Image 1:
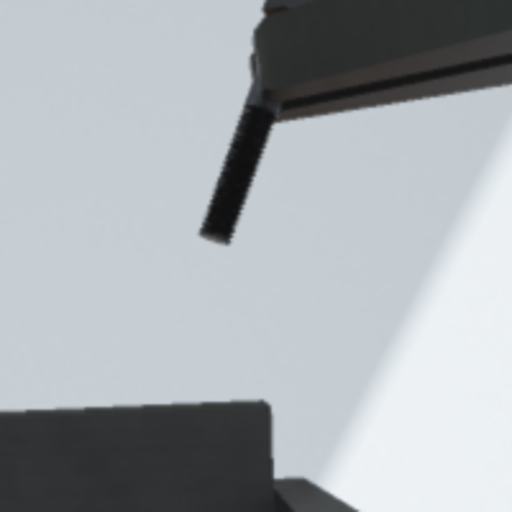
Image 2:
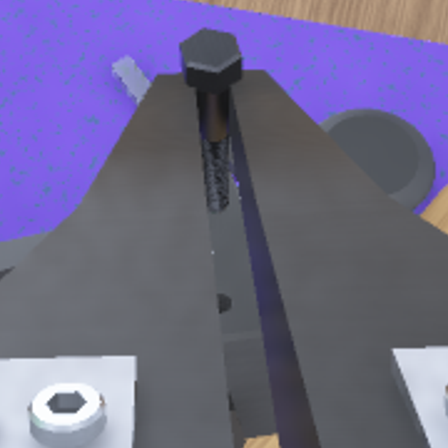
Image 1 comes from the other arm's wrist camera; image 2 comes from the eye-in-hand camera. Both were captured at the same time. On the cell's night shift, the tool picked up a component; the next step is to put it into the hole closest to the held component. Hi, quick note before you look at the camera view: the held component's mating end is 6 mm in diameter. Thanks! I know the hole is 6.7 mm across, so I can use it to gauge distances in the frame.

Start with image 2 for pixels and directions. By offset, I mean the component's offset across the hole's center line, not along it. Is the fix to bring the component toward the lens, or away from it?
Away from the lens, 4 mm.
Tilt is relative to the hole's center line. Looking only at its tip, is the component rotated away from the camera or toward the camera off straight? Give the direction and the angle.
Away from the camera, 22°
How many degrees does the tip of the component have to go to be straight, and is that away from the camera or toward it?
22°, toward the camera
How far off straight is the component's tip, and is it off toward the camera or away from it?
22°, away from the camera
